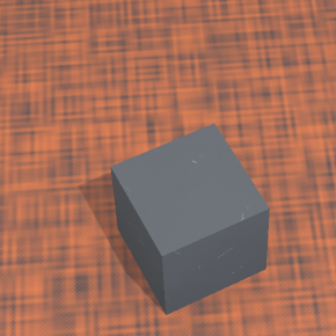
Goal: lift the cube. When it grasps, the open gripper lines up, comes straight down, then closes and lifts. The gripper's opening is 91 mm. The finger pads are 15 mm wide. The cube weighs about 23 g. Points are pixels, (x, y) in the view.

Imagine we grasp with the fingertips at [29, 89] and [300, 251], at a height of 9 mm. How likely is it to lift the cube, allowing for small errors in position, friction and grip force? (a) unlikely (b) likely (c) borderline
b
